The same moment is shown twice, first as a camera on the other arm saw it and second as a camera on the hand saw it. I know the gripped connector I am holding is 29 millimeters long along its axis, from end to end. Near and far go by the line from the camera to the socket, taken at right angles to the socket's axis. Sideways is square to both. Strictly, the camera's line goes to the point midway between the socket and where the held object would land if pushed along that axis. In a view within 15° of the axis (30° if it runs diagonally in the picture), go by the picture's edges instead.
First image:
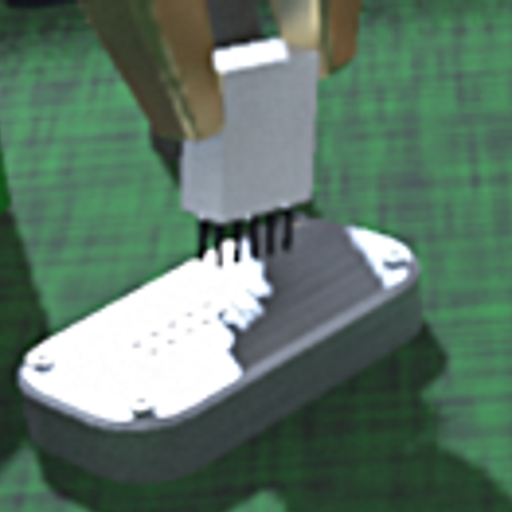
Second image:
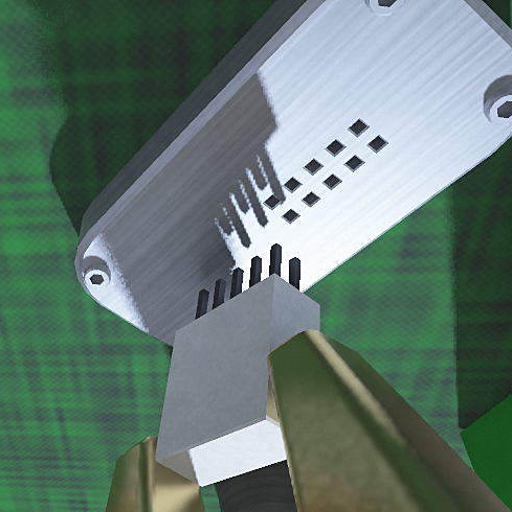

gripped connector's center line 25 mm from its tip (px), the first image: [251, 80]
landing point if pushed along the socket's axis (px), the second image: [245, 263]

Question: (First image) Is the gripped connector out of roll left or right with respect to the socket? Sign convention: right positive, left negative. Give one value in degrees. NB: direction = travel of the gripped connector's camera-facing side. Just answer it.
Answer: 0

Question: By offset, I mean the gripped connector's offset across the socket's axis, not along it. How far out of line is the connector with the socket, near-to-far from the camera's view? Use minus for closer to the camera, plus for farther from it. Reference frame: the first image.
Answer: +13.2 mm

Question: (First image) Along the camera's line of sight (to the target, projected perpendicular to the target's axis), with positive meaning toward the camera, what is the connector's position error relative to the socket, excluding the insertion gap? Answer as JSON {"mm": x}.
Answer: {"mm": -13.2}
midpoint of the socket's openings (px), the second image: [322, 174]
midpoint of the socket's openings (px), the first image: [180, 327]

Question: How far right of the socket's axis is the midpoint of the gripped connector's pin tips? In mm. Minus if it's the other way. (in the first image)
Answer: 10.5
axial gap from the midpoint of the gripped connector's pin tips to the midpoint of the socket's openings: 3.1 mm
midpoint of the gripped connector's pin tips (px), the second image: [247, 276]
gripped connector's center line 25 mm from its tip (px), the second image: [233, 430]
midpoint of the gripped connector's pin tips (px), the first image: [244, 256]
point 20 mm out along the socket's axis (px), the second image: [352, 270]
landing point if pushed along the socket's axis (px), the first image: [247, 276]
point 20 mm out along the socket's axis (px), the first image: [162, 195]

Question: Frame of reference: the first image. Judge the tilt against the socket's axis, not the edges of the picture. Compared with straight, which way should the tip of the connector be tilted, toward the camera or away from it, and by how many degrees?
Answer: Away from the camera, 8°

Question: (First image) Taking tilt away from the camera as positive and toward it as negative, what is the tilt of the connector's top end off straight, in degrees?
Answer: +8°

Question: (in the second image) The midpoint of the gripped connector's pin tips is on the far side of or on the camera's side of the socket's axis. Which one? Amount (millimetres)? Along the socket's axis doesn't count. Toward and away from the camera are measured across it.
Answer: far side, 11.8 mm

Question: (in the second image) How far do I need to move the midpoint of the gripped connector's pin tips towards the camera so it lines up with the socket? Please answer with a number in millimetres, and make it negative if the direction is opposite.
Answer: 11.8
